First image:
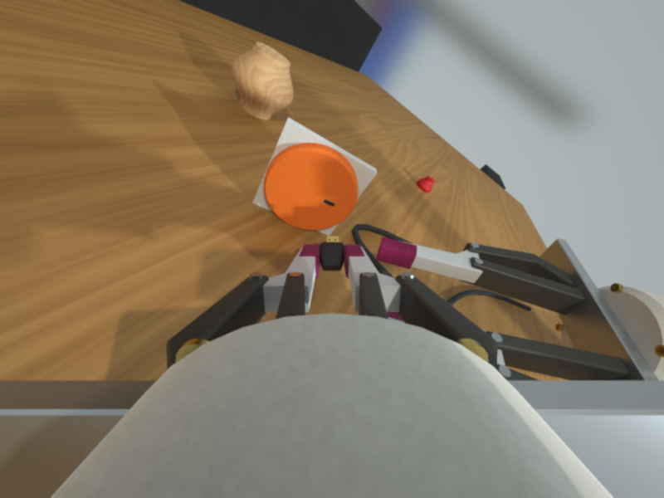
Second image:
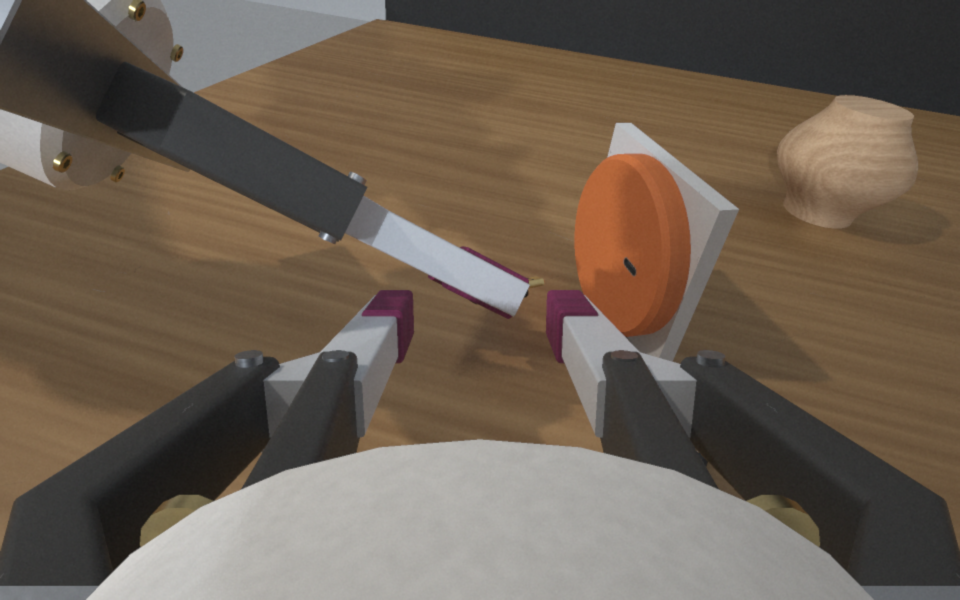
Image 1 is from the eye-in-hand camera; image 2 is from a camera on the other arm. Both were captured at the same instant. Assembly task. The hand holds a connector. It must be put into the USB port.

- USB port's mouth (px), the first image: (329, 203)
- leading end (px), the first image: (332, 236)
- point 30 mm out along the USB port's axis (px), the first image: (328, 229)
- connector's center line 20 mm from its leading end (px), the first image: (331, 262)
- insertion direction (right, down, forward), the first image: [0.00, -0.71, 0.71]
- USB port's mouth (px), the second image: (629, 266)
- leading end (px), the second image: (540, 280)
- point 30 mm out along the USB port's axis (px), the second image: (551, 273)
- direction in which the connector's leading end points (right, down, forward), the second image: [0.95, -0.20, 0.23]
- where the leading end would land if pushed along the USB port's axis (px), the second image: (633, 272)
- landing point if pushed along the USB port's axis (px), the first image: (332, 205)
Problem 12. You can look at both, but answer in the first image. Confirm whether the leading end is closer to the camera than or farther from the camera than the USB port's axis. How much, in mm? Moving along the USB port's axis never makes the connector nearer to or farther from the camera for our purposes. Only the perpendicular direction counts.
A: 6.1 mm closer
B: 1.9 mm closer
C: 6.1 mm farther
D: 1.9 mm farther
D
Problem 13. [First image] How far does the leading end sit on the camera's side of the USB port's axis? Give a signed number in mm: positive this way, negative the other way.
-1.9
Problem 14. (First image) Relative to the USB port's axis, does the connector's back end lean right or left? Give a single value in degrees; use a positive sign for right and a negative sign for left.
0
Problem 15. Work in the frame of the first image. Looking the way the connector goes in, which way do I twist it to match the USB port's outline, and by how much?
Clockwise, 30°
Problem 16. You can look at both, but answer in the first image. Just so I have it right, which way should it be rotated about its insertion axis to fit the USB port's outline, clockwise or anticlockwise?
Clockwise
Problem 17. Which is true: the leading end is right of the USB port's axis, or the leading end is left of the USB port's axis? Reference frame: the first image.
right
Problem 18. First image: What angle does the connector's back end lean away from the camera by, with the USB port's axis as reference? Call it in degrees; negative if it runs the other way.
6
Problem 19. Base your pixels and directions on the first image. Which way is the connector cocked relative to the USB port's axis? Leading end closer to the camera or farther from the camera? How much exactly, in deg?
closer, 6 degrees
